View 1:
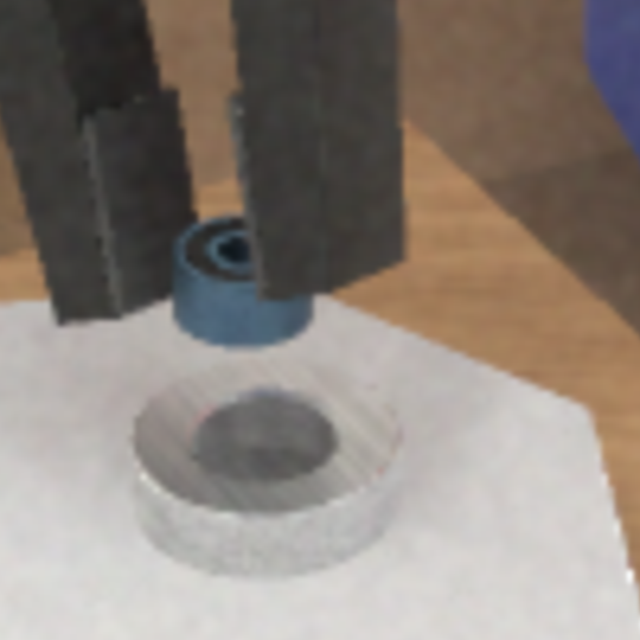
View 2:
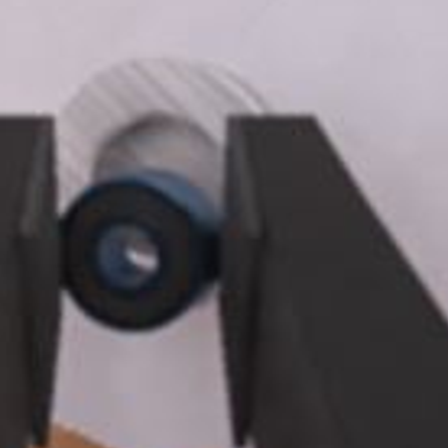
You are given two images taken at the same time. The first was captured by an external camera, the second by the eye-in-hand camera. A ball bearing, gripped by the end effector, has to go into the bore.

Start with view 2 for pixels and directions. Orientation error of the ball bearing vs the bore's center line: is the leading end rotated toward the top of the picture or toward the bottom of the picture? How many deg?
Up, 3°
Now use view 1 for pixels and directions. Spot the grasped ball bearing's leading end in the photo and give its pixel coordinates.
(242, 310)
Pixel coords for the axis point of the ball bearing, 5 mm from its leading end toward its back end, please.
(243, 273)
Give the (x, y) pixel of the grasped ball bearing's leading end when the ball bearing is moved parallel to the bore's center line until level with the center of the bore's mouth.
(246, 405)
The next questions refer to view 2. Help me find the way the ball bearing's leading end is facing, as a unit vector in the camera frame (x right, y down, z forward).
[0.33, -0.17, 0.93]
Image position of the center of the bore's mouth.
(154, 189)
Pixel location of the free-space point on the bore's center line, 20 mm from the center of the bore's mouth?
(99, 199)
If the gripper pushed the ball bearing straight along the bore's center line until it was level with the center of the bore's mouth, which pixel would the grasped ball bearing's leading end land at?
(185, 231)
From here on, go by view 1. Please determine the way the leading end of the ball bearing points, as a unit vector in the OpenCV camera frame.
[0.02, 0.77, 0.64]
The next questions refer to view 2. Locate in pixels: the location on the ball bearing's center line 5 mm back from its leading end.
(137, 251)
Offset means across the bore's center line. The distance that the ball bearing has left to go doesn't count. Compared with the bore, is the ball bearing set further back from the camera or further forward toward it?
Further forward
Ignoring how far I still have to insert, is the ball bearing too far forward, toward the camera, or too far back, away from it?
It's too far forward.
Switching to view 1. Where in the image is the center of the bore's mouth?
(263, 435)
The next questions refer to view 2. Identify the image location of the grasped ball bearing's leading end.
(153, 243)
